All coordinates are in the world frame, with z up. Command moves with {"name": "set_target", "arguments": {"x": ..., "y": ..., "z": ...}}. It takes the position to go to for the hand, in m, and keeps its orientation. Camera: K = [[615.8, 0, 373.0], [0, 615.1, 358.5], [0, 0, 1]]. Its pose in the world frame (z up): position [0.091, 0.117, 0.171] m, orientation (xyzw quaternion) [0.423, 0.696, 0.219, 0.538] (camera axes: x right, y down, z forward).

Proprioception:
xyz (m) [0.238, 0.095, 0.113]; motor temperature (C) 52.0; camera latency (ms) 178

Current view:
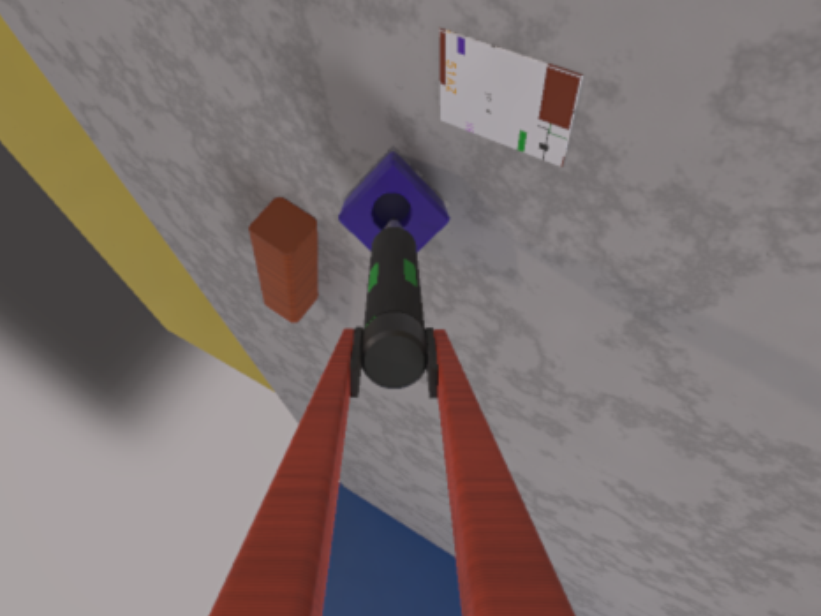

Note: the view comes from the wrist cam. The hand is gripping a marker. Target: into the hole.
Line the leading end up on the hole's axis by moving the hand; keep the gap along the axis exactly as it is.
{"name": "set_target", "arguments": {"x": 0.237, "y": 0.094, "z": 0.113}}
